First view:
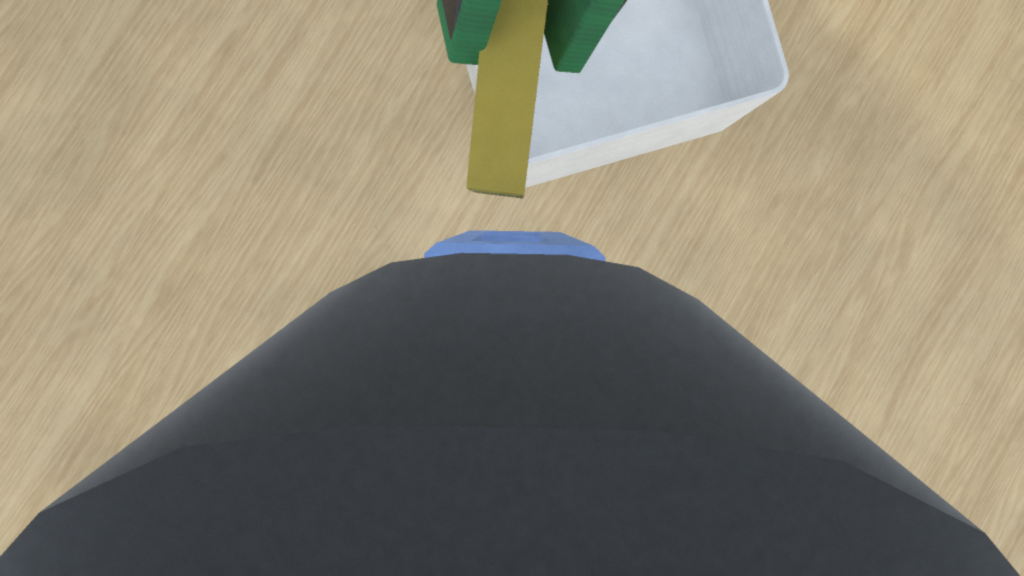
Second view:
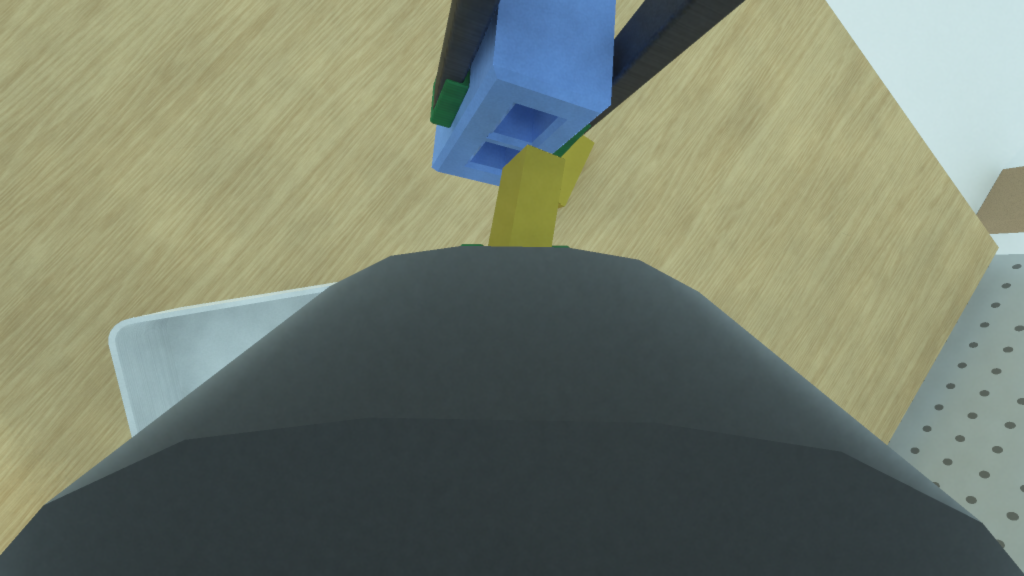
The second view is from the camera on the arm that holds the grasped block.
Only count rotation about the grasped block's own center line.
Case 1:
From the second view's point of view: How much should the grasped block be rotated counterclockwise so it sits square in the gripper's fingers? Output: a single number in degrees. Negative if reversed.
24.2
